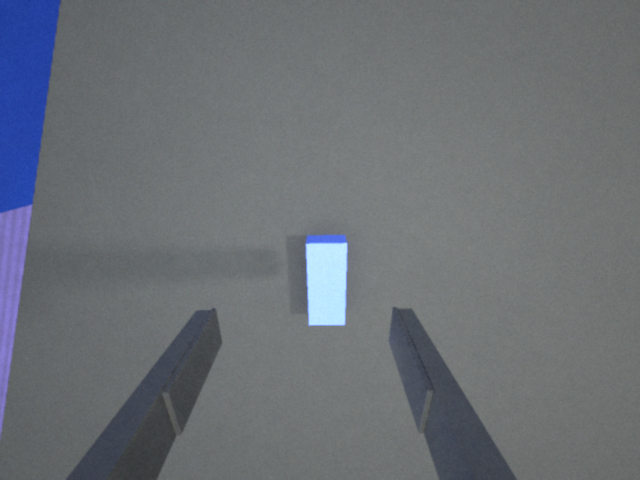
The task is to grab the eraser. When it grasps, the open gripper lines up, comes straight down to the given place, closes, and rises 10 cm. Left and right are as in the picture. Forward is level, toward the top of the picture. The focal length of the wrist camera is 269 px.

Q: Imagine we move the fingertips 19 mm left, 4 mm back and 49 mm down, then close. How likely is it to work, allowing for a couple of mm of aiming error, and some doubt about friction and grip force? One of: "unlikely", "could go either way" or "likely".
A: unlikely

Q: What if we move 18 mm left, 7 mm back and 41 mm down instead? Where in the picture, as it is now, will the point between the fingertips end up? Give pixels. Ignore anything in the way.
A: [276, 284]

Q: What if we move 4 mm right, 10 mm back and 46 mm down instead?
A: [316, 284]

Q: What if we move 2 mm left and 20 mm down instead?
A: [303, 296]

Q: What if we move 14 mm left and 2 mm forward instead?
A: [270, 320]

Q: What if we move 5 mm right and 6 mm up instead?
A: [316, 334]

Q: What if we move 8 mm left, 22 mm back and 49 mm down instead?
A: [295, 299]
